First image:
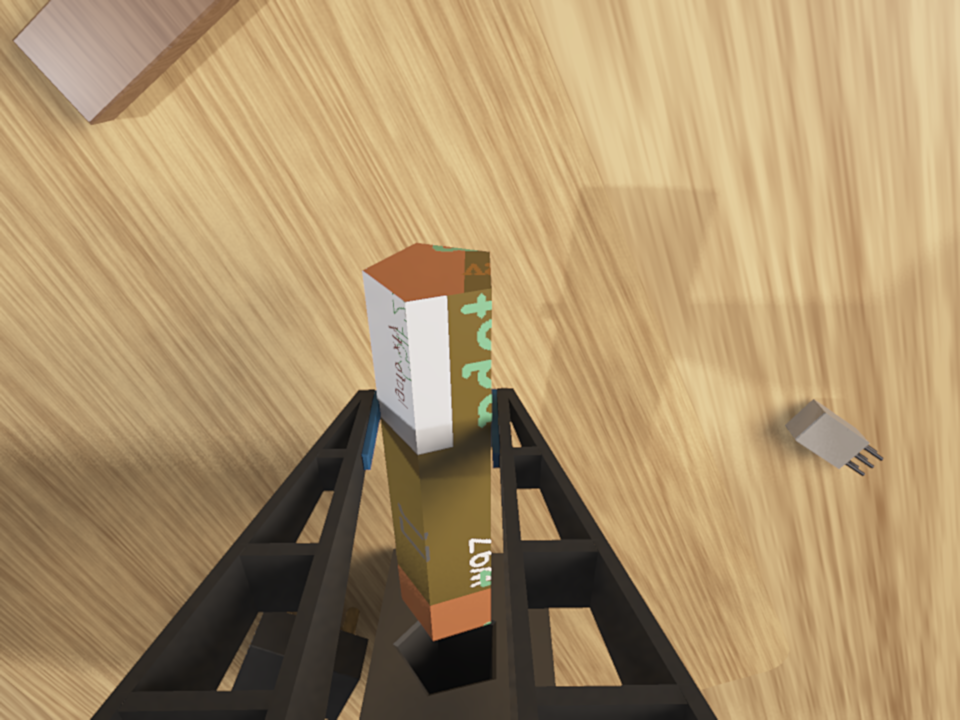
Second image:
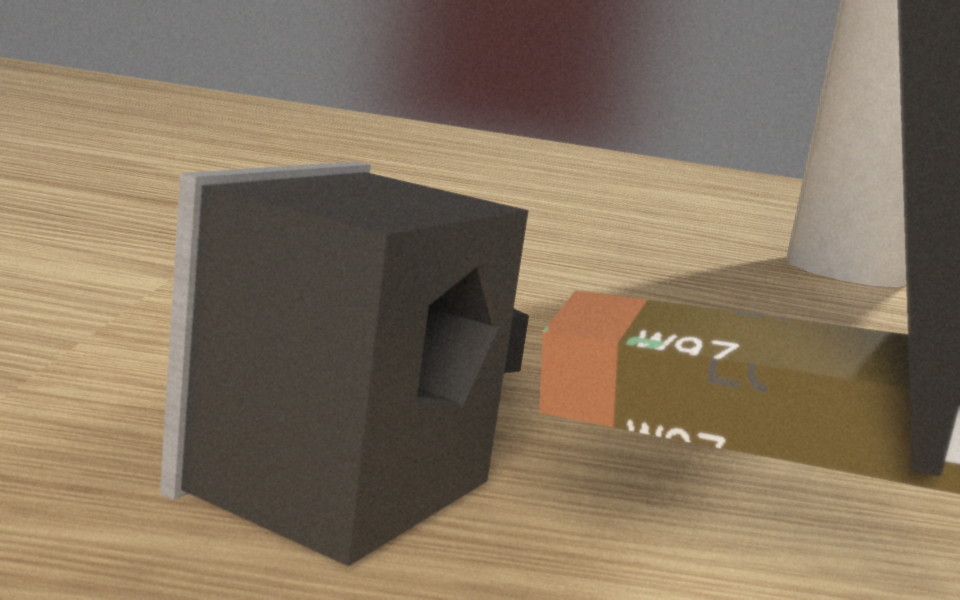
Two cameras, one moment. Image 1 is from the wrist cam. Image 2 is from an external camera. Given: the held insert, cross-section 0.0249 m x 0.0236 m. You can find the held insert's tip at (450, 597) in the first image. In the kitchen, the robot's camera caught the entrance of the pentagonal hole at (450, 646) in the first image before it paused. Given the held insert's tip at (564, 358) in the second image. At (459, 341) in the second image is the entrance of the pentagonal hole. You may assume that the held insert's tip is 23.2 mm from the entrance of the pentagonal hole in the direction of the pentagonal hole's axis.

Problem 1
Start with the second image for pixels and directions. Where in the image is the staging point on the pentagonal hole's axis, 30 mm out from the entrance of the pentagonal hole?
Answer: (594, 383)
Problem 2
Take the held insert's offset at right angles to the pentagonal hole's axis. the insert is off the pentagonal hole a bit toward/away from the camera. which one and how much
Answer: toward, 1 mm
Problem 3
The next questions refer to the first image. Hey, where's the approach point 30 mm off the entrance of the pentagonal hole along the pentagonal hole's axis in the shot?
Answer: (451, 570)
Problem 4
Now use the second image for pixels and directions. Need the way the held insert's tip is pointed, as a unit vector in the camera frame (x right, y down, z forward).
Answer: [-0.88, -0.13, 0.46]
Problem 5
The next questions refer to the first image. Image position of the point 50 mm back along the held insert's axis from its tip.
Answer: (443, 459)
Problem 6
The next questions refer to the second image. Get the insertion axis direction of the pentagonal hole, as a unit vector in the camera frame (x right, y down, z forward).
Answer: [-0.85, -0.24, 0.46]
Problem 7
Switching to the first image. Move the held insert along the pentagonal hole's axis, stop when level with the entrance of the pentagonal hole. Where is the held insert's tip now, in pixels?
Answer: (449, 655)
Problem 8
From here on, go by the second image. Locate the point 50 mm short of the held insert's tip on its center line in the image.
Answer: (839, 403)
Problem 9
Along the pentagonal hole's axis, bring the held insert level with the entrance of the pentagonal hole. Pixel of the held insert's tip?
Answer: (461, 326)
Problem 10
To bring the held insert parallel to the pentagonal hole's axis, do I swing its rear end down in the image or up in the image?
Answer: down
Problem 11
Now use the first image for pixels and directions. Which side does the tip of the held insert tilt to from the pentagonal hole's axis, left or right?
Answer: right
